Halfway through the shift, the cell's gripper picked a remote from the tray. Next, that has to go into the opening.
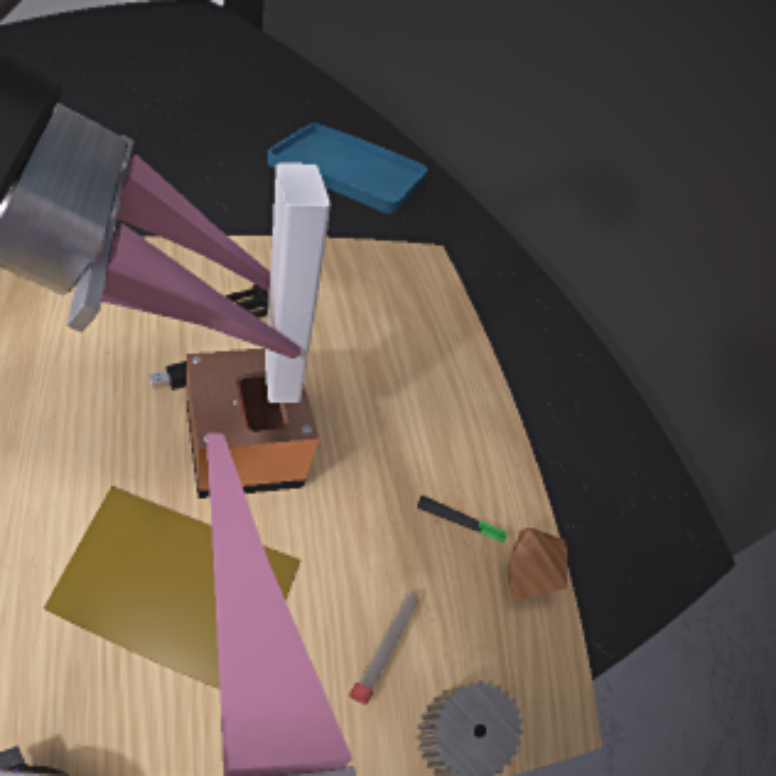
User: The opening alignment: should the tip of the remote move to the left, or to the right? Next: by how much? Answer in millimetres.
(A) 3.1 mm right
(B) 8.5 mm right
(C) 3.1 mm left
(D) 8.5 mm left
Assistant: D
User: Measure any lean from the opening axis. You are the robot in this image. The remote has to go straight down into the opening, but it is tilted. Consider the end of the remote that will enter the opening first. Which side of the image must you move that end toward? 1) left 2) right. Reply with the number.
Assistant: 1
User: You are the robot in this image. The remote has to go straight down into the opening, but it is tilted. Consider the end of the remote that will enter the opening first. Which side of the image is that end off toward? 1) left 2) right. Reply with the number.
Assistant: 2
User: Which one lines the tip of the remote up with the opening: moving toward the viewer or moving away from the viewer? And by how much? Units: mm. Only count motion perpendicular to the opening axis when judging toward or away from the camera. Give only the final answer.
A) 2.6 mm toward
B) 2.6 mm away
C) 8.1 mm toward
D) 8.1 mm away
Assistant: A
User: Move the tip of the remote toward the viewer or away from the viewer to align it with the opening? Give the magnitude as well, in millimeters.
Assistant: 2.6 mm toward
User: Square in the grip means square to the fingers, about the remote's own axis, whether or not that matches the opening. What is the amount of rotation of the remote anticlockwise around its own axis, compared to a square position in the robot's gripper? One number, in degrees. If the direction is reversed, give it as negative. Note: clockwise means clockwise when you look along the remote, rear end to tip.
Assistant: 0
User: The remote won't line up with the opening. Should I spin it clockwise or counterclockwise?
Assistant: Spin it 7° counterclockwise.
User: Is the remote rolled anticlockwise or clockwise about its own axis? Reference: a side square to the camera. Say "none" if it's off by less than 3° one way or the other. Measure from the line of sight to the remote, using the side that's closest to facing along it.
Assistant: Anticlockwise
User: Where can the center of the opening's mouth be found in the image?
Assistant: (261, 400)
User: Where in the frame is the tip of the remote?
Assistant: (282, 378)
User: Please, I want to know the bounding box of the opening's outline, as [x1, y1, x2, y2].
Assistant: [238, 373, 285, 429]
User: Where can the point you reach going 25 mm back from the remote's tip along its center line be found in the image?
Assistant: (286, 343)
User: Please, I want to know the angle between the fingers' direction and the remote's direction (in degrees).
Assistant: 50
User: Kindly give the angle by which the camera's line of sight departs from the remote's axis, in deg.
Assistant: 40
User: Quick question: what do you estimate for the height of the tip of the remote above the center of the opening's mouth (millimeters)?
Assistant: 17.8
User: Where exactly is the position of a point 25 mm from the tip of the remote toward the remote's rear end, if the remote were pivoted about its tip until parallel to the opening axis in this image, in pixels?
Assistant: (288, 344)
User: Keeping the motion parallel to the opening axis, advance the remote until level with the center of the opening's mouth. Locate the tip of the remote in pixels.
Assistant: (278, 399)
